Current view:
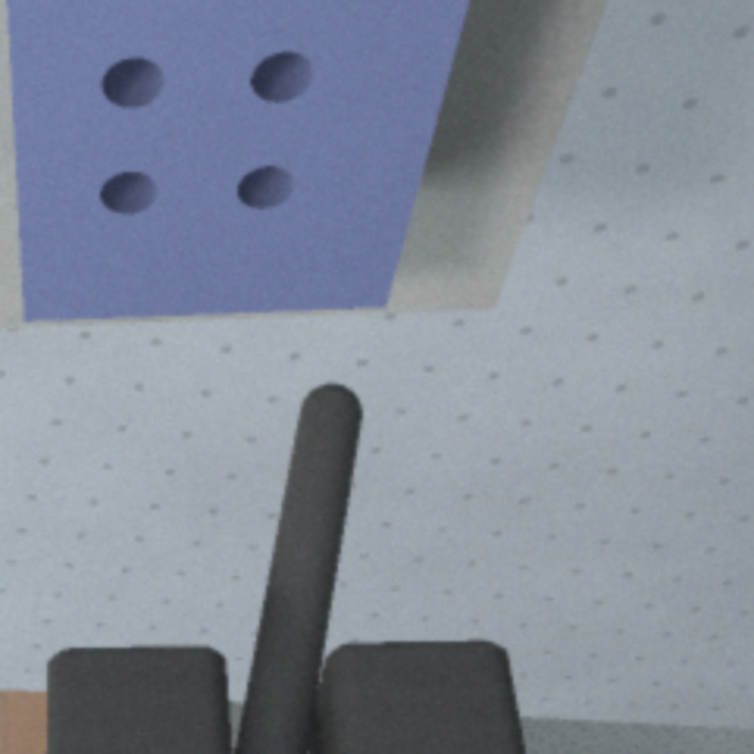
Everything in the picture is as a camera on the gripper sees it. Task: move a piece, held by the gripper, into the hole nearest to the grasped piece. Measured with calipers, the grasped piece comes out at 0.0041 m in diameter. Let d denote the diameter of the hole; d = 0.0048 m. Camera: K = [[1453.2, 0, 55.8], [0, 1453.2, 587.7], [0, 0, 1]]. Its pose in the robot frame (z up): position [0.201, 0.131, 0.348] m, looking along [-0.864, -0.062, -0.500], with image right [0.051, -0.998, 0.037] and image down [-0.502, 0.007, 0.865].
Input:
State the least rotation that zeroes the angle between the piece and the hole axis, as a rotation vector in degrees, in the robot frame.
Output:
[15, 2, 0]
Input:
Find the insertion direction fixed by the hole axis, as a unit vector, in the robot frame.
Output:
[0.00, 0.00, -1.00]
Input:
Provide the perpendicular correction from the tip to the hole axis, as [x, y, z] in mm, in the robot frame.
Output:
[-0.3, 0.0, 0.0]
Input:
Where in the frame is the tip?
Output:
(335, 390)
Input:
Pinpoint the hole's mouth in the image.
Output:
(282, 77)
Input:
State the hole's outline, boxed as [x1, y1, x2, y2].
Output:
[250, 52, 313, 102]
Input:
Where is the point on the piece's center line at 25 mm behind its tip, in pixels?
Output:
(274, 730)
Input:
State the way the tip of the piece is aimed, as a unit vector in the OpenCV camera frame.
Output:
[0.23, -0.85, 0.47]
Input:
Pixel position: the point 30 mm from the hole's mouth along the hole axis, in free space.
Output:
(334, 390)
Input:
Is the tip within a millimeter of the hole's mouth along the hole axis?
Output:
no
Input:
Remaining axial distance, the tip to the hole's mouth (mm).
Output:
30.2 mm
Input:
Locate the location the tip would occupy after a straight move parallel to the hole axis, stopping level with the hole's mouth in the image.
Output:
(282, 74)
